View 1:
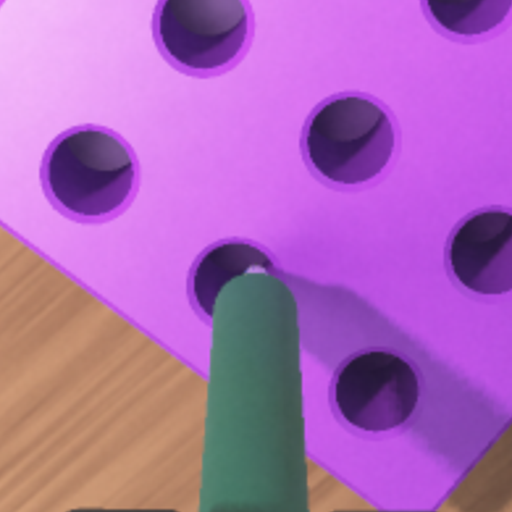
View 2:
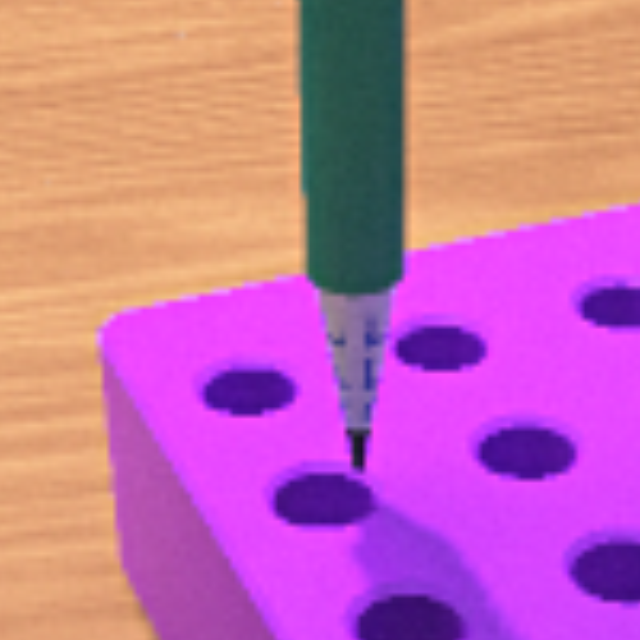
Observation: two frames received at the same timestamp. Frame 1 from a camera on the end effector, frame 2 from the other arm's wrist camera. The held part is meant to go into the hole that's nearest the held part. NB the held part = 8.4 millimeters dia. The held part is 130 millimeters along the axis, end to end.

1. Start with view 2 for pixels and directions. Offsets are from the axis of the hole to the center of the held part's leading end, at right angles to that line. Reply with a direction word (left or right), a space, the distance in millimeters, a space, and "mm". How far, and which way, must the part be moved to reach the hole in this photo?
left 3.2 mm
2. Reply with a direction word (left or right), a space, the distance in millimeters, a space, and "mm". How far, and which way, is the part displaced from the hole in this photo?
right 3.2 mm
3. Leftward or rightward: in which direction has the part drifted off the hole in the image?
Rightward
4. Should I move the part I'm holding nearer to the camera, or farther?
I should move it nearer.
